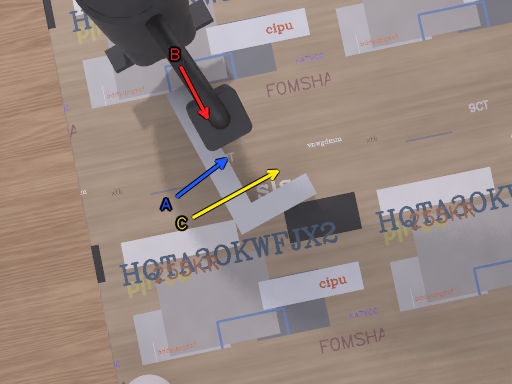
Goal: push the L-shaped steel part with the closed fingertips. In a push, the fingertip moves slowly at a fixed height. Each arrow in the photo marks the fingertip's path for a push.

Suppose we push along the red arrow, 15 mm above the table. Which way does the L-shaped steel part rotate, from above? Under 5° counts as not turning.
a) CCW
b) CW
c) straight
c

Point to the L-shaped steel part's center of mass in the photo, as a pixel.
[234, 170]
